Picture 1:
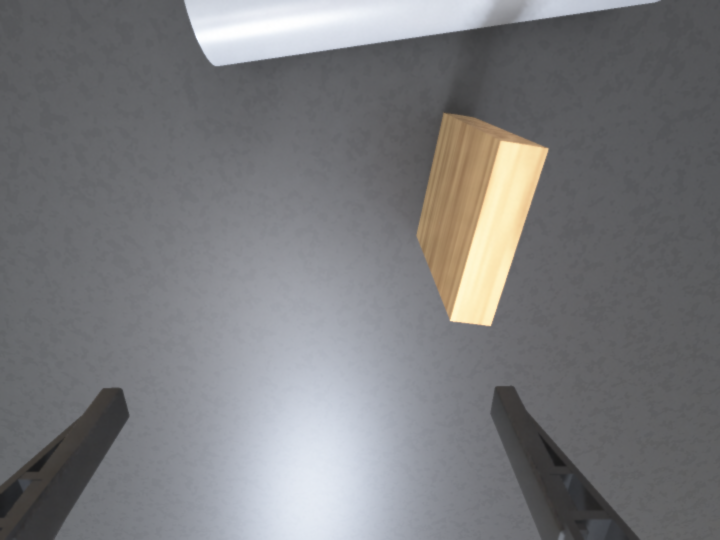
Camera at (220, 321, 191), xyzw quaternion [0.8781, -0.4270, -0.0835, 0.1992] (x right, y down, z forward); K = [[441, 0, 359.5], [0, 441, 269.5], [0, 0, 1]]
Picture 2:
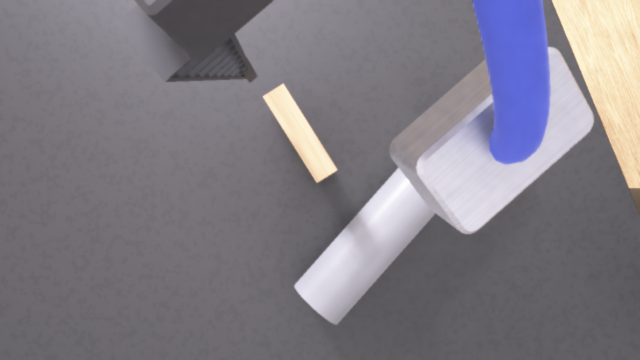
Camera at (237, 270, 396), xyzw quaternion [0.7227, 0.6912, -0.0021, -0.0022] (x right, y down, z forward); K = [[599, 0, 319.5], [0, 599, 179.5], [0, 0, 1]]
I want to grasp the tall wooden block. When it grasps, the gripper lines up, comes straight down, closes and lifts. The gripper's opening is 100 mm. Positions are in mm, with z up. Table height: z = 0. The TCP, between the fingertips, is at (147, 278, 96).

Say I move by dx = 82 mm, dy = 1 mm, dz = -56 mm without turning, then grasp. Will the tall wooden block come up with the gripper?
Yes.

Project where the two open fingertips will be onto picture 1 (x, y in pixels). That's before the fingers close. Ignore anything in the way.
(317, 126) and (616, 129)

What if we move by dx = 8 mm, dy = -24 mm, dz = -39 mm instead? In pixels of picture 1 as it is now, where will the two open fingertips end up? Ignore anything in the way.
(249, 344) and (522, 343)

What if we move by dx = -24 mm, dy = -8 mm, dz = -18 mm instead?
(140, 420) and (441, 418)

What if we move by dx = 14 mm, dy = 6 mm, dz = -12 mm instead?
(148, 332) and (499, 331)

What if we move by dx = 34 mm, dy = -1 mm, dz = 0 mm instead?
(190, 319) and (588, 318)
